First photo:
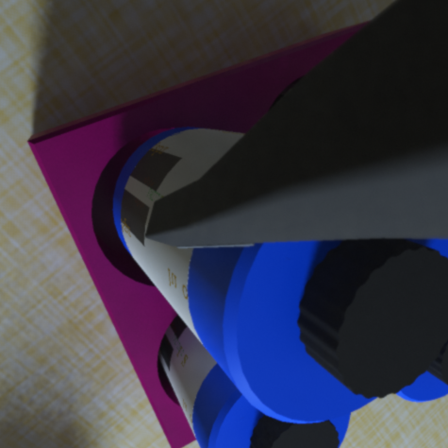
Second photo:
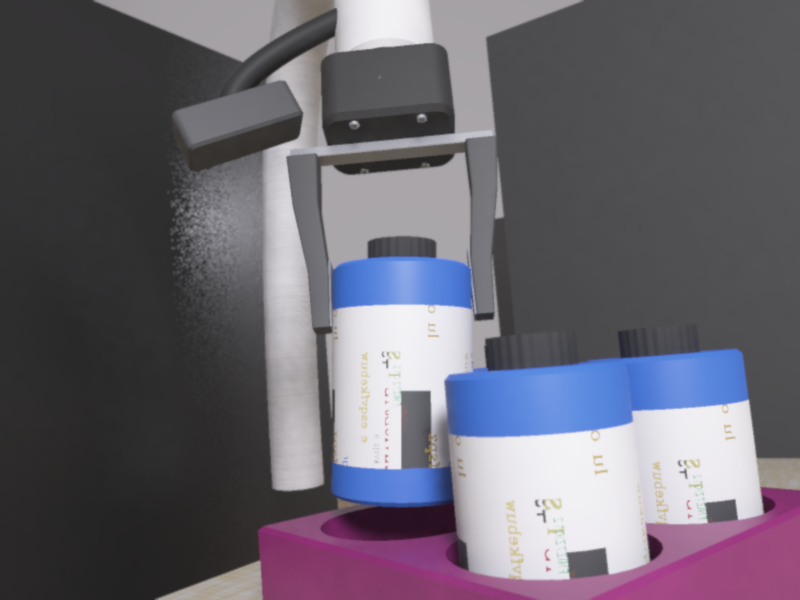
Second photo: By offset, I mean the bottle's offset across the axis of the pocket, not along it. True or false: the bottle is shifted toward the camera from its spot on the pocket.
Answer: False
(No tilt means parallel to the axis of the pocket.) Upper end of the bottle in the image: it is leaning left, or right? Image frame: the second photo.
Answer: right
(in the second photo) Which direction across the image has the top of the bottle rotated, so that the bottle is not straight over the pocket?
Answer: Right
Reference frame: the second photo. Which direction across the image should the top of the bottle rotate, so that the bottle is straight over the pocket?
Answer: Left
